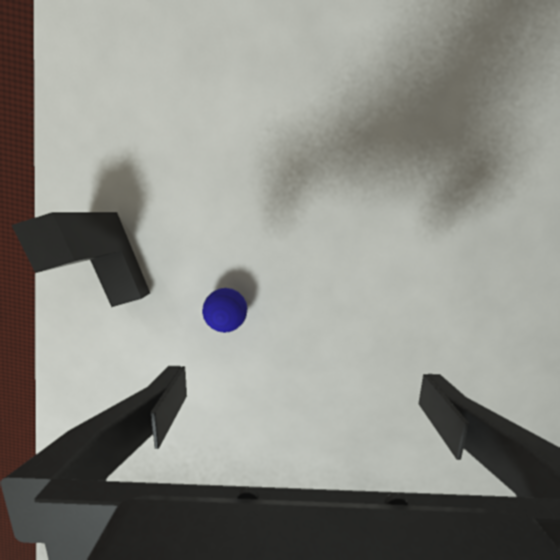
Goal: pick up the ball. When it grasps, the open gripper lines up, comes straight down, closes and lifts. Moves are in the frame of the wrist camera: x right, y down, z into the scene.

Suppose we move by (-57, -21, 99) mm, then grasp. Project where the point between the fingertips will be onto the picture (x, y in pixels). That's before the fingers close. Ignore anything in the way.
(223, 314)

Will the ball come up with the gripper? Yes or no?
Yes
